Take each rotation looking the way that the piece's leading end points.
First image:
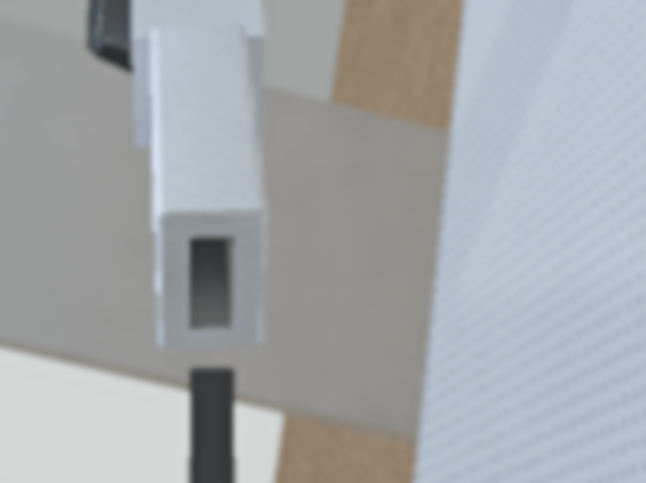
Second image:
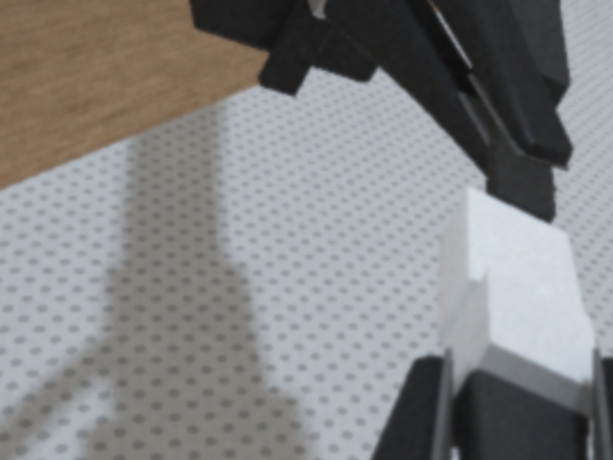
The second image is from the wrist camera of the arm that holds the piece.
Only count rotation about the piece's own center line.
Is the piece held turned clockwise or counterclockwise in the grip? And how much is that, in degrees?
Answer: 28° clockwise

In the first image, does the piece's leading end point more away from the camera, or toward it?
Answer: Toward

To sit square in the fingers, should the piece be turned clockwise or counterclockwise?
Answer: Counterclockwise
